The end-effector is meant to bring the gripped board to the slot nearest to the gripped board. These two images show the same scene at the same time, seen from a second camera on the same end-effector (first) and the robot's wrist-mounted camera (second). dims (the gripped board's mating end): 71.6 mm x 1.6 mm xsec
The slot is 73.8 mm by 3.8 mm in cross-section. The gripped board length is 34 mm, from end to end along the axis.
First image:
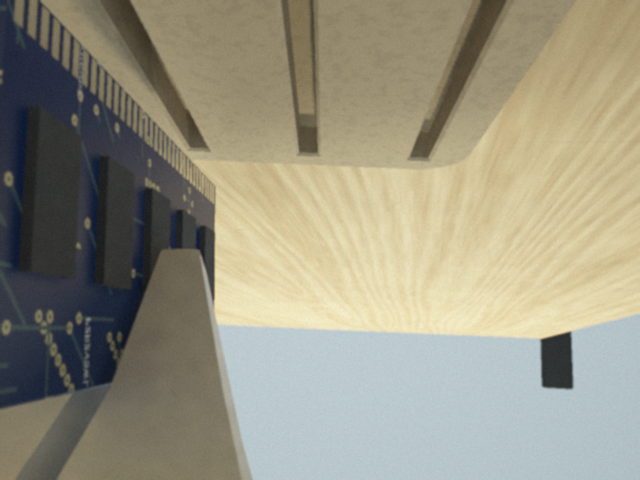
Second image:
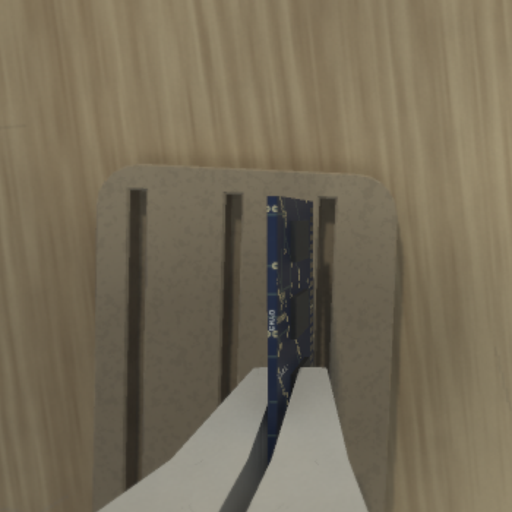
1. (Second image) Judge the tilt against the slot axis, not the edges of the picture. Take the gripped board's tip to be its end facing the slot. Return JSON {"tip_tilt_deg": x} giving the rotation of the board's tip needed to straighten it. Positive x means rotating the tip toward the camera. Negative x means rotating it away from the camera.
{"tip_tilt_deg": 2}

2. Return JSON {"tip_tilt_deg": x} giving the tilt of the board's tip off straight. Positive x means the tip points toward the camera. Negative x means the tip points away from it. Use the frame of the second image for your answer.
{"tip_tilt_deg": -2}

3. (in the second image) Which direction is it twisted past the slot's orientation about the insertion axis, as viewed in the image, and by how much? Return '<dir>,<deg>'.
counterclockwise,3

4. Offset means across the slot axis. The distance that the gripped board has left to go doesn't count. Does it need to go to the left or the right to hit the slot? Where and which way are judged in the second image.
right

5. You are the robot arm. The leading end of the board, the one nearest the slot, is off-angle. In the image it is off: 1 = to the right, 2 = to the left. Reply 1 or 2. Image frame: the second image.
1
